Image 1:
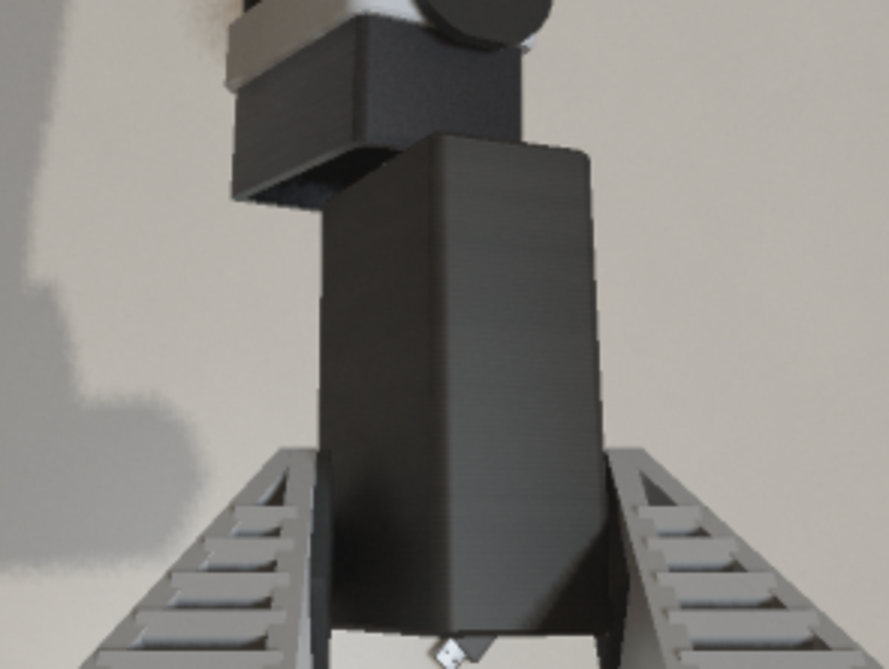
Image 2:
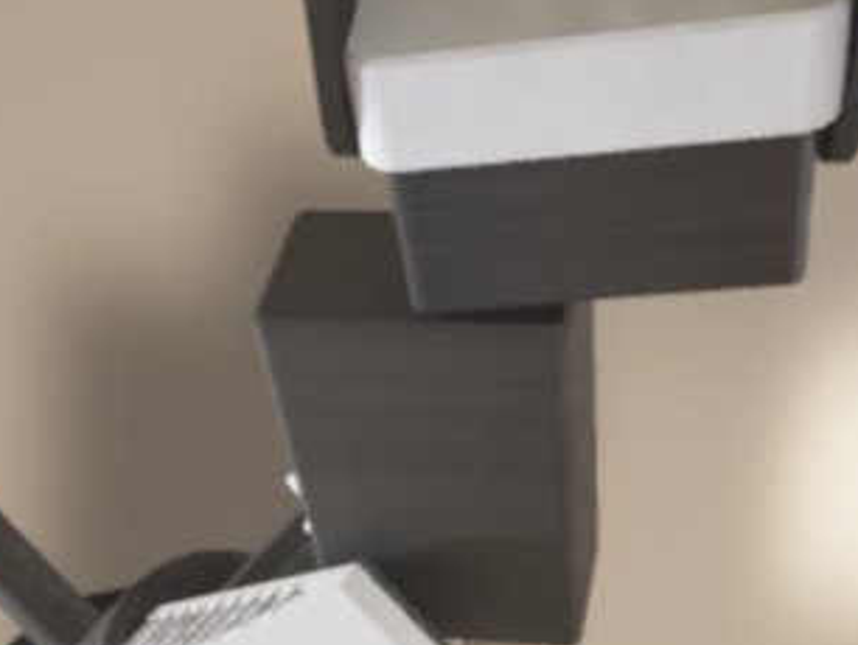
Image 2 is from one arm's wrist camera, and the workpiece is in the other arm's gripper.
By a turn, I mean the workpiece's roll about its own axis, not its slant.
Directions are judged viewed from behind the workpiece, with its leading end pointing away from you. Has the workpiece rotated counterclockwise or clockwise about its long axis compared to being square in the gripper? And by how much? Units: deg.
Clockwise, 24 degrees

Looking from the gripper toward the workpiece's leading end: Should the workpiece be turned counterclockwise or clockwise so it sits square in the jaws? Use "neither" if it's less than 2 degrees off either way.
Counterclockwise

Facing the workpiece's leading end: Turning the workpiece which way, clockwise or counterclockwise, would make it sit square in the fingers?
Clockwise
